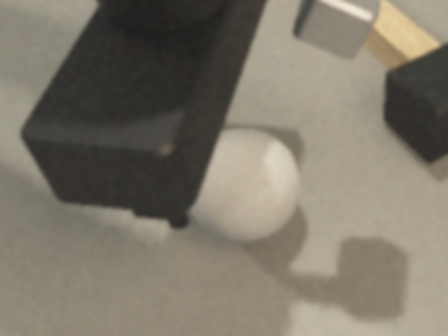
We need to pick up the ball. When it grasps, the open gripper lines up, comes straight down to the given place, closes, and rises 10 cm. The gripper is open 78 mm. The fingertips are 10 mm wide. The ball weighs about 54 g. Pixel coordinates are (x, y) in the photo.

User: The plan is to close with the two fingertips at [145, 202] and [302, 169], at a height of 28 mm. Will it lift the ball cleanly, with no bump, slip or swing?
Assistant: Yes
